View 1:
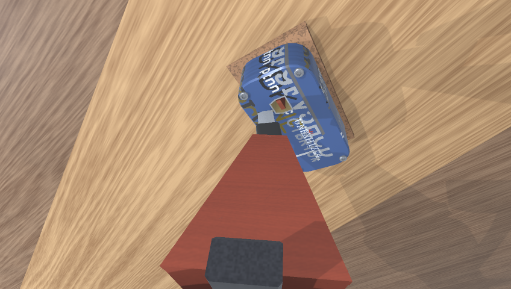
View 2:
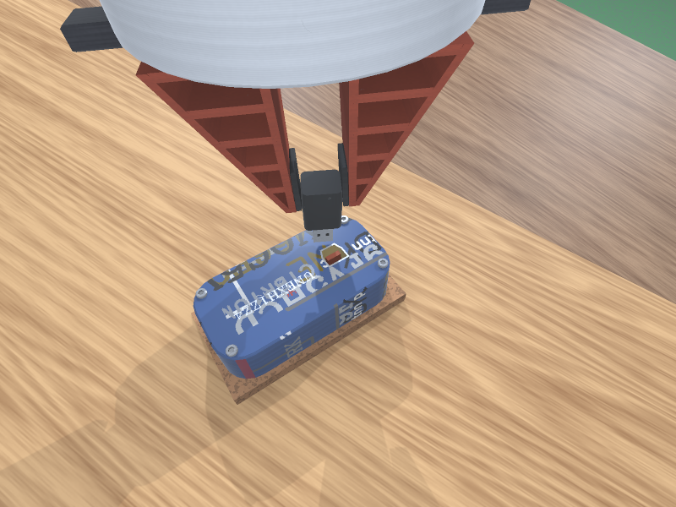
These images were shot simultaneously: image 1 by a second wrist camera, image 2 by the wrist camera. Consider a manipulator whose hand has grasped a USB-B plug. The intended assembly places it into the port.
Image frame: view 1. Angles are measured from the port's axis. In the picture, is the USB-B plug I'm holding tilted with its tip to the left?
Yes

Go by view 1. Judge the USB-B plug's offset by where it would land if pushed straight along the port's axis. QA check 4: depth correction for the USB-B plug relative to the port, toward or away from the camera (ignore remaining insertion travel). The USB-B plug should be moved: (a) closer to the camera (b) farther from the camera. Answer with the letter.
a

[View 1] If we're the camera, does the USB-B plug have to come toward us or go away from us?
toward us

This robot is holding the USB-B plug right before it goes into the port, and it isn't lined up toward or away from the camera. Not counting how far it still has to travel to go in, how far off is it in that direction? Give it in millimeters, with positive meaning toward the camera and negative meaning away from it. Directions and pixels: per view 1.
-3.6 mm

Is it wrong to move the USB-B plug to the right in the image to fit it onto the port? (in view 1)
No

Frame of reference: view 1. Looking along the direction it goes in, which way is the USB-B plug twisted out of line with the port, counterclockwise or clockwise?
It's twisted 27.6° clockwise out of line.
